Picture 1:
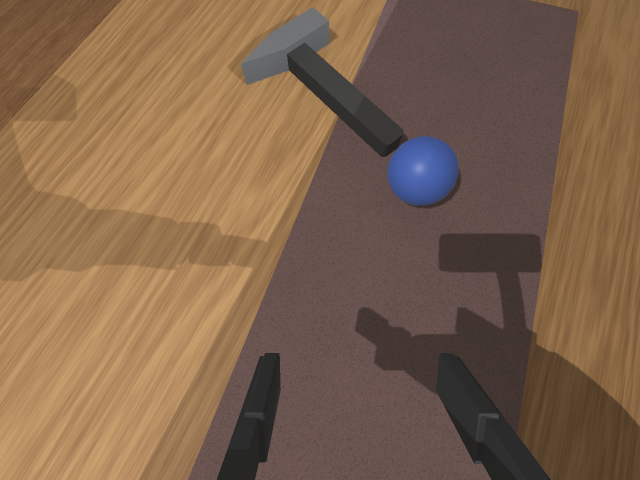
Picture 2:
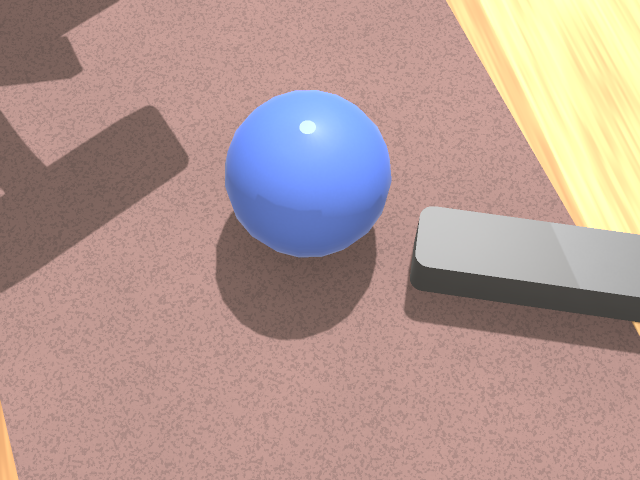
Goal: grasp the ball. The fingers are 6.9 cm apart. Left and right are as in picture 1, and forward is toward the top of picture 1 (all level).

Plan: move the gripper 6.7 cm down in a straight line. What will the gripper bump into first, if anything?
Nothing
